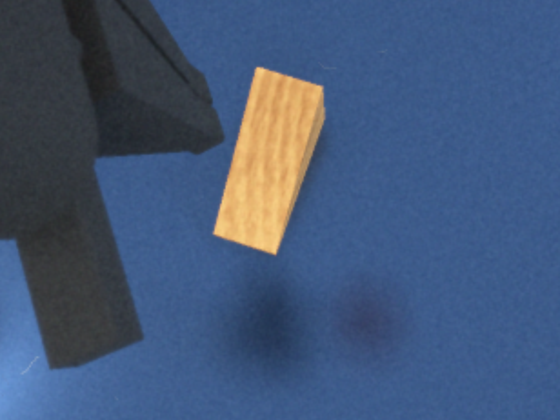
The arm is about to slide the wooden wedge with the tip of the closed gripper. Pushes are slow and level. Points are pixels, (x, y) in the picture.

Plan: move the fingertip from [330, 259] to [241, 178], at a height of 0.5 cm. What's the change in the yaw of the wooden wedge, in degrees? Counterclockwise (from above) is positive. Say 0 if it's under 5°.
-53
